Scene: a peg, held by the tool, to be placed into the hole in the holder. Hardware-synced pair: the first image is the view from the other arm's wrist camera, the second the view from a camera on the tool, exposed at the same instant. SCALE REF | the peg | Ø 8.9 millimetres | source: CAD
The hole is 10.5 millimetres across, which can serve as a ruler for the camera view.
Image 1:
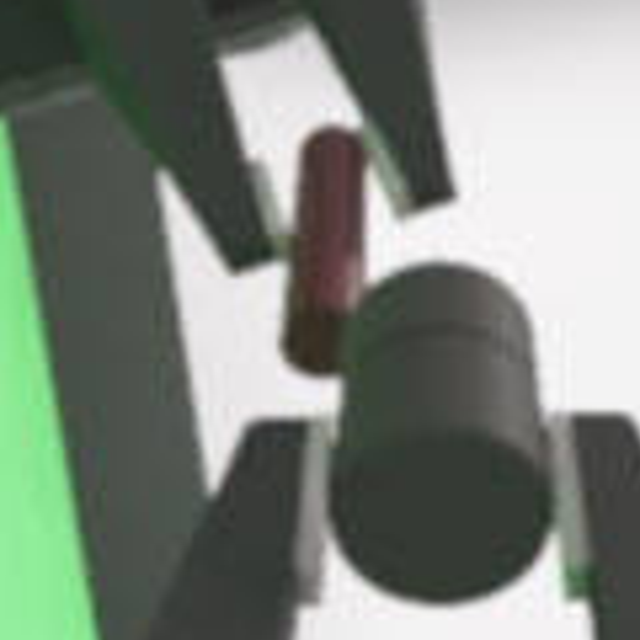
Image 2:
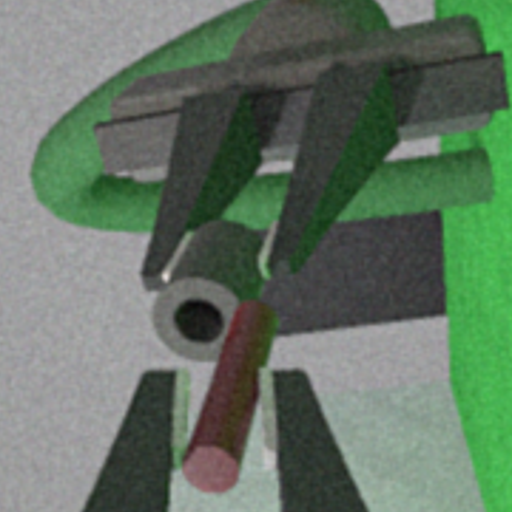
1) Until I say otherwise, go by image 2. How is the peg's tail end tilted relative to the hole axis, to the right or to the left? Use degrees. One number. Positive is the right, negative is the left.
1.3
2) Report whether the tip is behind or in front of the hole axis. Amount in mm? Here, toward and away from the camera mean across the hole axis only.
In front, 6 mm
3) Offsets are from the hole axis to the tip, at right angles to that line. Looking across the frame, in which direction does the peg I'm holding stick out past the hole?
To the right.
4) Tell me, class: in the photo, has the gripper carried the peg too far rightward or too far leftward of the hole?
It has carried it too far rightward.
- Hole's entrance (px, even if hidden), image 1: (439, 343)
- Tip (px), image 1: (322, 343)
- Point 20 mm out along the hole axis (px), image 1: (437, 247)
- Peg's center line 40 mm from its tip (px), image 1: (332, 170)
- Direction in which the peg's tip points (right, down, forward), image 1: [0.04, 0.40, -0.92]
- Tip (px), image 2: (255, 320)
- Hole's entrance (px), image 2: (198, 321)
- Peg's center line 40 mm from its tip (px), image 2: (215, 452)
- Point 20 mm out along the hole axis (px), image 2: (172, 378)
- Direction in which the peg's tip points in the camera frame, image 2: [0.18, -0.41, 0.89]
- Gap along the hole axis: 1 mm
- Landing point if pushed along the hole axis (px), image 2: (256, 317)
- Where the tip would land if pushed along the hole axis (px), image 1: (321, 349)
